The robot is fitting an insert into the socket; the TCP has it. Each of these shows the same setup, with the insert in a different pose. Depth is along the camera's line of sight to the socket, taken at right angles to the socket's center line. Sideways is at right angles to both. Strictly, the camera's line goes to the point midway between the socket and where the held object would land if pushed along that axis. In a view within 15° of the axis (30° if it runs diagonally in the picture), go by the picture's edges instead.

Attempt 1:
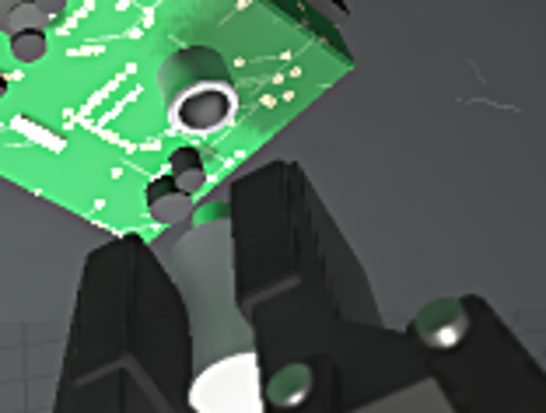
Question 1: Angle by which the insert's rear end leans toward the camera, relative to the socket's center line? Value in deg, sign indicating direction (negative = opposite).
5

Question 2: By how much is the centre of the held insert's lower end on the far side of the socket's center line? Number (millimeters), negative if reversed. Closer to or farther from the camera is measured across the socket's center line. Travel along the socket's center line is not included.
-1.3

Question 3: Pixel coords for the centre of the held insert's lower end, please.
[215, 218]

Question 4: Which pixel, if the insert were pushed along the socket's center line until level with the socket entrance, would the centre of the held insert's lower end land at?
[179, 112]

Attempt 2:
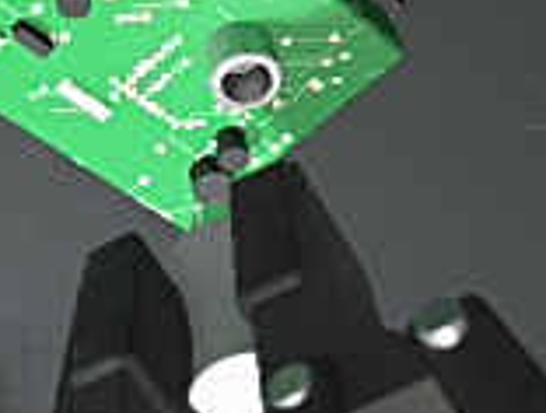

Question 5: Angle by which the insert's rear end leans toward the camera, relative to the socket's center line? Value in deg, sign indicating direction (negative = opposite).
0

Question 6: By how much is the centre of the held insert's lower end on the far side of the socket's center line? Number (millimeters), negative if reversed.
2.2

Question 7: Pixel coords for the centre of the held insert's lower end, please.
[215, 218]

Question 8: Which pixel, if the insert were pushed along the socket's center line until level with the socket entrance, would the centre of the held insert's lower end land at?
[193, 107]

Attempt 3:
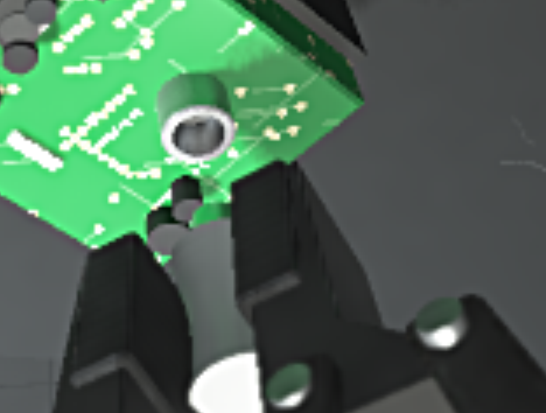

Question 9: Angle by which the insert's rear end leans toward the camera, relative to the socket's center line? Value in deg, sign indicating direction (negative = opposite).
0

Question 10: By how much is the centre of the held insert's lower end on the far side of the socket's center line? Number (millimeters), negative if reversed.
0.0

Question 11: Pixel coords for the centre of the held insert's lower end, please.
[215, 218]

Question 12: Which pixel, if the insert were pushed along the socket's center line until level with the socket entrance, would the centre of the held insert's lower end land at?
[199, 136]

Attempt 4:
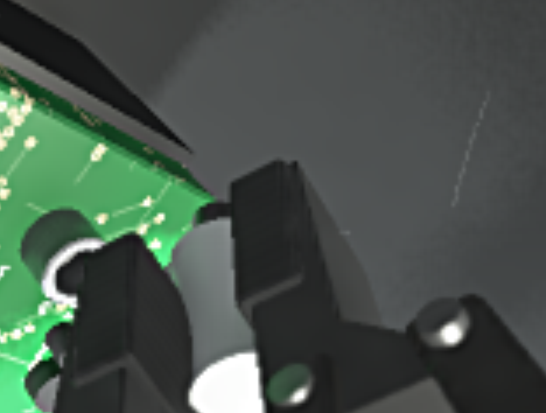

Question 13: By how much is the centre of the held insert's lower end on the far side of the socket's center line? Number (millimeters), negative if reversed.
-0.3

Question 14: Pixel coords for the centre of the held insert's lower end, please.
[215, 218]

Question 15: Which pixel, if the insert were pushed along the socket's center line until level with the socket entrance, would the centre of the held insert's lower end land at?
[181, 183]

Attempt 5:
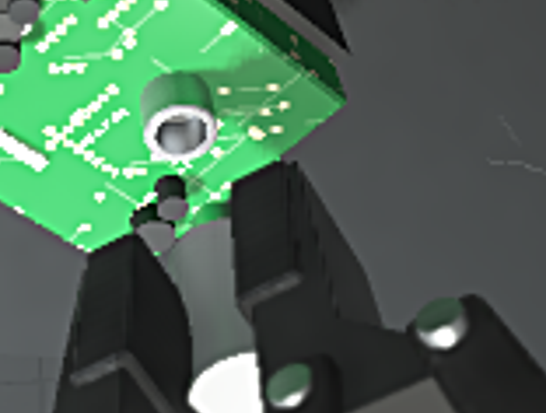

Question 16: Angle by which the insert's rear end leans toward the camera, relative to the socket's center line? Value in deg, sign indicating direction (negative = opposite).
0

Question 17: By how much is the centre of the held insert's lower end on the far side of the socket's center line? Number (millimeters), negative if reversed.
-0.6

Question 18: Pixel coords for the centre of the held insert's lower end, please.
[215, 218]

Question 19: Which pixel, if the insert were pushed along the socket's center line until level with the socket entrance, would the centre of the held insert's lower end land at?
[197, 129]

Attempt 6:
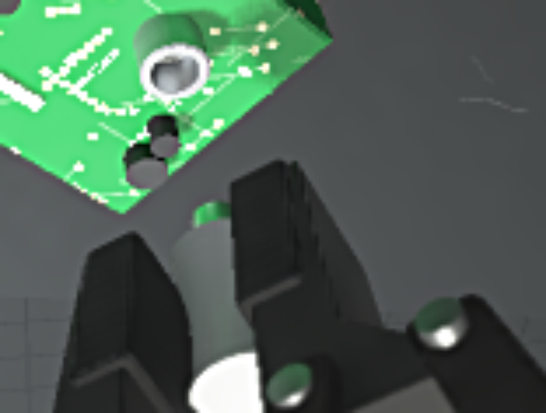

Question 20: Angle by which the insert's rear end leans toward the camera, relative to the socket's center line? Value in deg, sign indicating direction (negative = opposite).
3

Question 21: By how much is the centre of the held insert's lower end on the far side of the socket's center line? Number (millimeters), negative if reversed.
1.5

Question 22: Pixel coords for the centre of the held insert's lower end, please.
[215, 218]

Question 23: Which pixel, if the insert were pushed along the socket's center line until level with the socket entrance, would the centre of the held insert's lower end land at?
[182, 80]

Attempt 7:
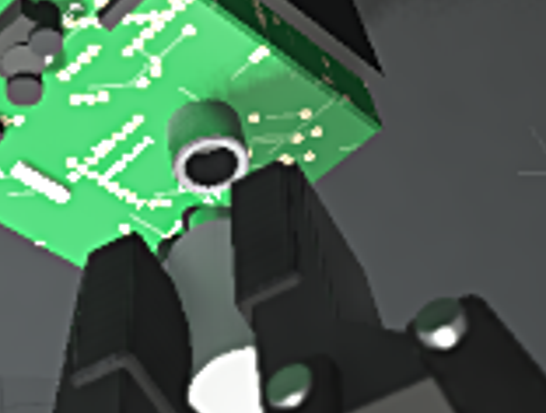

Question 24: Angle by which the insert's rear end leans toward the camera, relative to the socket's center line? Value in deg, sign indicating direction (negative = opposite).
3

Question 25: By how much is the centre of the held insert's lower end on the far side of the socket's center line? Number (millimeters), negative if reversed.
1.4

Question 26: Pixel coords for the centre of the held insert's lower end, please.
[212, 221]

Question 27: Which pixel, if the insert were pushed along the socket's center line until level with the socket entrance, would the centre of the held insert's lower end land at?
[203, 176]

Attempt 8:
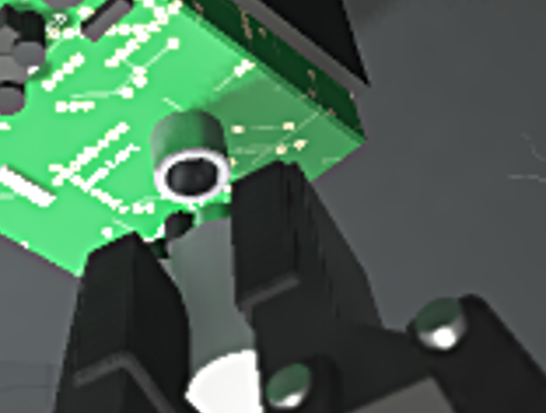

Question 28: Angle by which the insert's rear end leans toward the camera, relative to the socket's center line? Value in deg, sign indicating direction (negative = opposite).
3

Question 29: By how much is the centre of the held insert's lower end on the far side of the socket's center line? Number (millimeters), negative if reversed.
-0.8

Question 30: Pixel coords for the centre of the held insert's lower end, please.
[217, 218]

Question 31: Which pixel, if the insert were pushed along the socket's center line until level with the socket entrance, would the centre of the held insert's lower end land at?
[209, 171]
